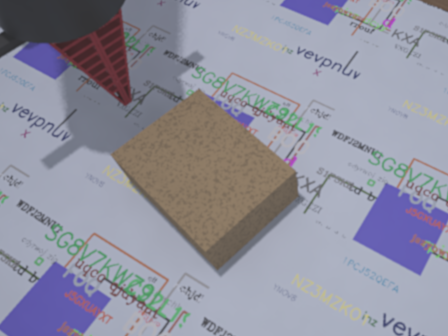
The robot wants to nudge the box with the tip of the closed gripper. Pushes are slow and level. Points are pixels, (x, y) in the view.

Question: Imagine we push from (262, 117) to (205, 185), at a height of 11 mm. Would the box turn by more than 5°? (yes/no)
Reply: no
